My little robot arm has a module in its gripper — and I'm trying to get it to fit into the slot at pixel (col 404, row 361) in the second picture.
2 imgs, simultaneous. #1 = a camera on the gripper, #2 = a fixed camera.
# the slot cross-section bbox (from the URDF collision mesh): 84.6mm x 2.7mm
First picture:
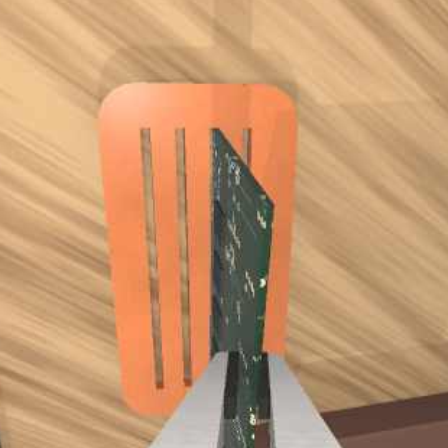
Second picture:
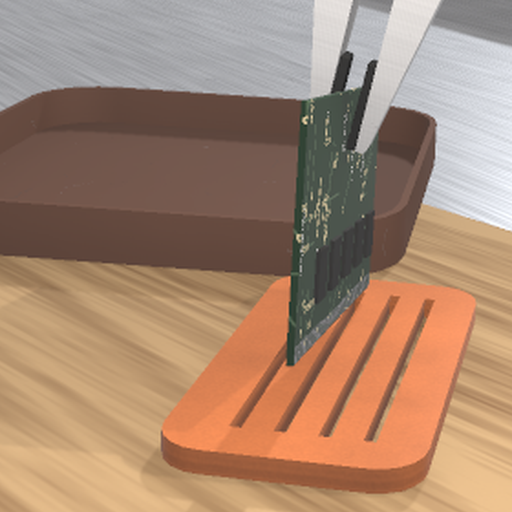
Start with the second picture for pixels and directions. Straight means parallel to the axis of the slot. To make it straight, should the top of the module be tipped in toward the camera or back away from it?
It should be tipped 8.3 degrees in toward the camera.
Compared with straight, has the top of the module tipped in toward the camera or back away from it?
It has tipped 8.3 degrees back away from the camera.
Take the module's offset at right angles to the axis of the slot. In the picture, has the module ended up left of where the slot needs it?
Yes
